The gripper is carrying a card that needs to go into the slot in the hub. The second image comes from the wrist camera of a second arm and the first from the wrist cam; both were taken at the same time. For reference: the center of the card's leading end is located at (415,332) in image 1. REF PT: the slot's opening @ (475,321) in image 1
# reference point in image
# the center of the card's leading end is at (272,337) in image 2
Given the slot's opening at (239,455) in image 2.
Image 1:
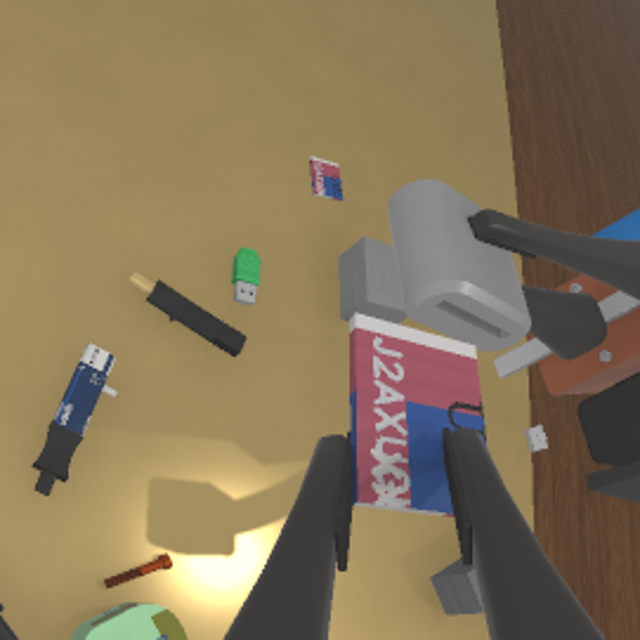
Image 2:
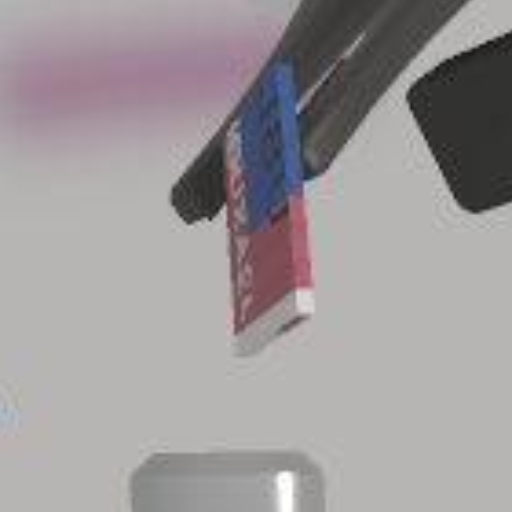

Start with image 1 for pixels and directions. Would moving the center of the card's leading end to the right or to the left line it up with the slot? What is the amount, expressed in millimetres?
Right, 11.8 mm
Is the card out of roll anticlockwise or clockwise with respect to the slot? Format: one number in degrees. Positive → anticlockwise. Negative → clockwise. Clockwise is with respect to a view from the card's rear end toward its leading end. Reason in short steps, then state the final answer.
Across its leading end, its midline runs from (352,315) to (471,347)
Matched to the slot, that would run from (364,305) to (458,355)
So it's rolled about 17° anticlockwise
So: 17
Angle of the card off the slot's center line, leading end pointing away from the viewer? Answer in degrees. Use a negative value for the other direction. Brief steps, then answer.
If it were straight, the card would be seen about 60° from end-on
It's seen about 58° from end-on
Its rear end leans 60 - 58 = 2° toward the viewer, so its leading end points away from the viewer
So: 2
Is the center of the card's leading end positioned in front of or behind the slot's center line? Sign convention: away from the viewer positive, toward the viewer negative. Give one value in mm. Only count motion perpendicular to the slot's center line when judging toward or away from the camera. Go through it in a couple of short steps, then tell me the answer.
Image 1: leading end at (415,332), slot at (475,321)
Image 2: leading end at (272,337), slot at (239,455)
Let g be the gap along the axis, d the offset away from image 1's camera, and s the offset to the right in image 1
s ≈ -11.8 mm
In image 1 it looks -0.5 mm out along the axis: 0.86 g + 0.5 d + 0.02 s = -0.5
In image 2 it looks 14.5 mm out along the axis: 1.0 g + 0.01 d + 0.01 s = 14.5
Solving: g = 14.9 mm, d = -26.1 mm
So: -26.1
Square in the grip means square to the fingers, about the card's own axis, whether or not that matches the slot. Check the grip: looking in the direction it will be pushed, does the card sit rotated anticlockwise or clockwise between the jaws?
It sits rotated clockwise between the jaws.
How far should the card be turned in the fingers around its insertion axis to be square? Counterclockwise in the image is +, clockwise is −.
31°
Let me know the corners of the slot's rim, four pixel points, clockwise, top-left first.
(434,305), (444,299), (511,334), (502,339)
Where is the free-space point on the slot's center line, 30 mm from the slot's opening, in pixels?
(504,448)
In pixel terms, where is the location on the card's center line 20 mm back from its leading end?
(422,439)
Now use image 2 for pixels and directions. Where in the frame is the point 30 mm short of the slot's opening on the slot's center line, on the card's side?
(234,151)
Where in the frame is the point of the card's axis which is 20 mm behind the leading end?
(260,187)
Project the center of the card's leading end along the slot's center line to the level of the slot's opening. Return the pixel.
(274,458)
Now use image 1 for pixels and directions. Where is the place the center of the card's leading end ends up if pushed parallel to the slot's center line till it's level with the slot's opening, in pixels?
(403,263)
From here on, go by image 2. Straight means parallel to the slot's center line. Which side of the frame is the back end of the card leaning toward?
Left
